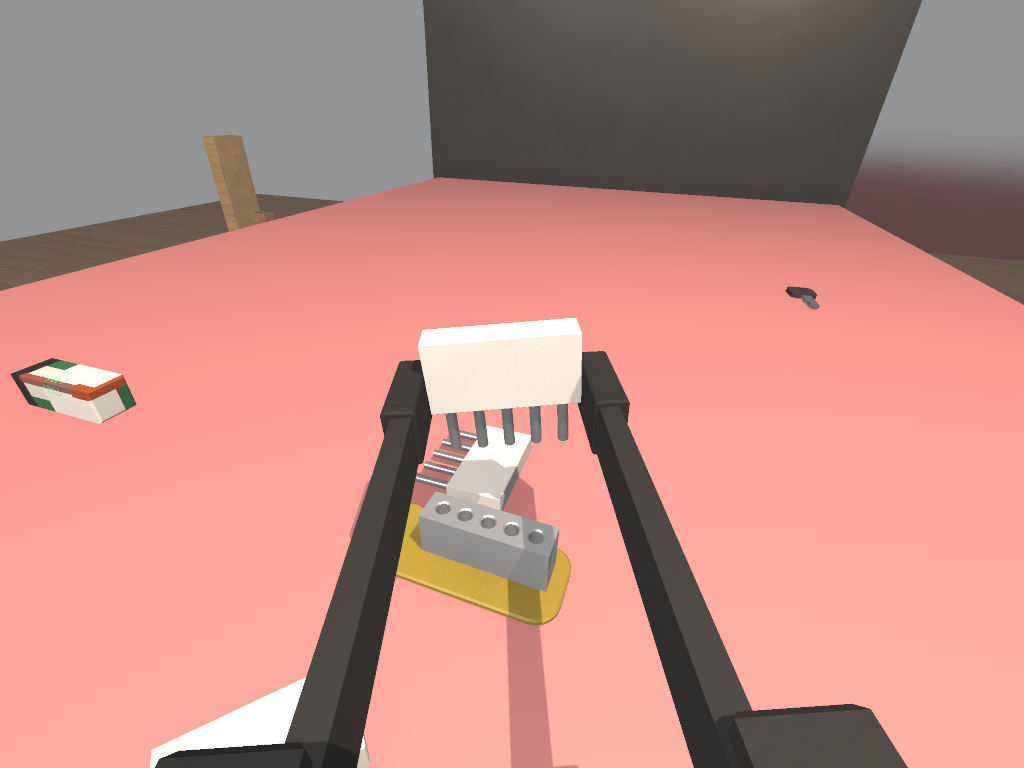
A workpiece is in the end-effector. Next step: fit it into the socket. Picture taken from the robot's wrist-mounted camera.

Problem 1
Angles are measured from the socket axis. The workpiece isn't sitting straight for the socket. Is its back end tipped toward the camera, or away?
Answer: Toward
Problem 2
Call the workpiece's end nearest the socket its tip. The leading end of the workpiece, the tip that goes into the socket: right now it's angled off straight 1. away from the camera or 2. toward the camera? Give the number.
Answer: 1
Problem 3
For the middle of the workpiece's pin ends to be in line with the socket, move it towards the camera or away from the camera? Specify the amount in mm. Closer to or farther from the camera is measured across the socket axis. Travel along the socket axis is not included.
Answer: Towards, 6 mm
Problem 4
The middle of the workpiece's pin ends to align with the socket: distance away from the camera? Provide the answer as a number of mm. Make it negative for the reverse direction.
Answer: -6
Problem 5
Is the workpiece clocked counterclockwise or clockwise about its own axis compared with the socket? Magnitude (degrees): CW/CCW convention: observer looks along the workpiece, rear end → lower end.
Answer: Counterclockwise, 23°
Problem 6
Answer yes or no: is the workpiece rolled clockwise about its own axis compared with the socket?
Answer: No
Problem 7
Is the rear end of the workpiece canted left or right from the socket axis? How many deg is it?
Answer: Left, 5°
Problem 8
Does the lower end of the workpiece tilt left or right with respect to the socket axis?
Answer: Right
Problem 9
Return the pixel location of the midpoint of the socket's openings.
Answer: x=488, y=521
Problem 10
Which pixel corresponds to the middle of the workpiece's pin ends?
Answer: x=509, y=442
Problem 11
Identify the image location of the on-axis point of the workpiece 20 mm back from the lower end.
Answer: x=504, y=386
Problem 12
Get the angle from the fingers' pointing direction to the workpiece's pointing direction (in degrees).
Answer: 89°
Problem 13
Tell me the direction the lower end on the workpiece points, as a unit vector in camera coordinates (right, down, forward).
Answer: [0.06, 0.85, 0.53]
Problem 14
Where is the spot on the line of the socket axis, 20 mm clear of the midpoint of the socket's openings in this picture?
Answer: x=487, y=474
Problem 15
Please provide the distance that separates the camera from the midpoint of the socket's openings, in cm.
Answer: 15.2 cm
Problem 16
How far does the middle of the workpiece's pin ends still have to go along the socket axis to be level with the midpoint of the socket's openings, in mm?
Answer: 27 mm
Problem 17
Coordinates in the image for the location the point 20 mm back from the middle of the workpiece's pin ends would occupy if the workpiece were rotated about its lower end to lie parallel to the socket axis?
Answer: x=511, y=385
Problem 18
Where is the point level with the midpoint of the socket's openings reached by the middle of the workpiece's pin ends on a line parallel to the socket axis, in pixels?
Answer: x=508, y=507
